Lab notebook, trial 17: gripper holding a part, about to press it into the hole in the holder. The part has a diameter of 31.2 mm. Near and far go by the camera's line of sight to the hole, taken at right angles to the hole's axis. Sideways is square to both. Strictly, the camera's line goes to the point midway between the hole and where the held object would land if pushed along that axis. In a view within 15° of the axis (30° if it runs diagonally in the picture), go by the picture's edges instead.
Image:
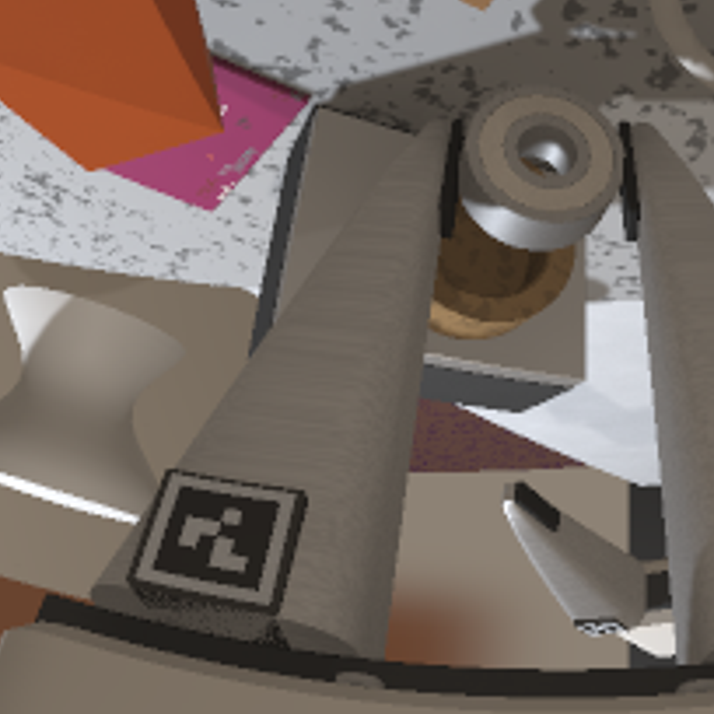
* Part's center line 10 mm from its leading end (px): (544, 156)
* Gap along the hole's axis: 25.0 mm
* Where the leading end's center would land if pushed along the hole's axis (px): (485, 227)
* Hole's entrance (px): (485, 227)
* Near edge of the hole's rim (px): (439, 270)
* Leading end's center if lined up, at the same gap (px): (533, 181)
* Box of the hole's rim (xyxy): [417, 164, 550, 294]
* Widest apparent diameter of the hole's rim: 143 px
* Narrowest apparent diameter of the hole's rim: 119 px
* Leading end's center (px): (533, 181)

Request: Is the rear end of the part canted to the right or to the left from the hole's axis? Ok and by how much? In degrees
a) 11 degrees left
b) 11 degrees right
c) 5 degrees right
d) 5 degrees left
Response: a

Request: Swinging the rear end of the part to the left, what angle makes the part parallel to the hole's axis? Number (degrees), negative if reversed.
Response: -11

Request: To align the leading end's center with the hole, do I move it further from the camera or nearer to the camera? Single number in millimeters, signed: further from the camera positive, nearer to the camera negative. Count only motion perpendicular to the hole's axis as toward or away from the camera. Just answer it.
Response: -0.1
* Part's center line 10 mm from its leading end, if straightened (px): (556, 159)
